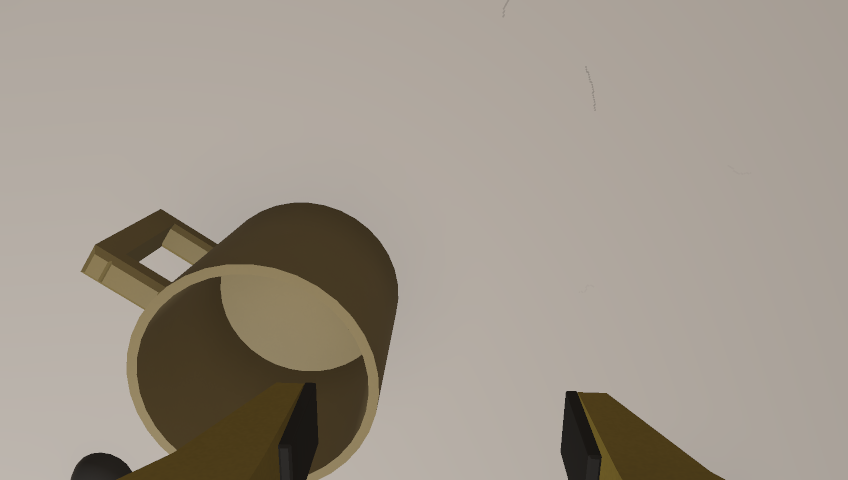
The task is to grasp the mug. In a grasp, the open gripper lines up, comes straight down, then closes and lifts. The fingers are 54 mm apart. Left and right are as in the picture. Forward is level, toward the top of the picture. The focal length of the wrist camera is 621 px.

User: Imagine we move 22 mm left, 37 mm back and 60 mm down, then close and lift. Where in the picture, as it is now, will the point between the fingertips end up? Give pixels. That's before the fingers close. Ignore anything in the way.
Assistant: (373, 411)

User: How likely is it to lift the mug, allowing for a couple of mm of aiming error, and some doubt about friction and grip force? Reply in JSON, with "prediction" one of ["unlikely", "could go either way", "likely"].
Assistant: {"prediction": "unlikely"}

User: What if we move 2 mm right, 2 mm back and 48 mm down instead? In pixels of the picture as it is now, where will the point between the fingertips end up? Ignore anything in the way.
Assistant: (447, 331)

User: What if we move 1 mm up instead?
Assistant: (439, 418)

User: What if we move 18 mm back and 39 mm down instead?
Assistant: (440, 396)

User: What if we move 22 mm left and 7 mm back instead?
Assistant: (339, 443)
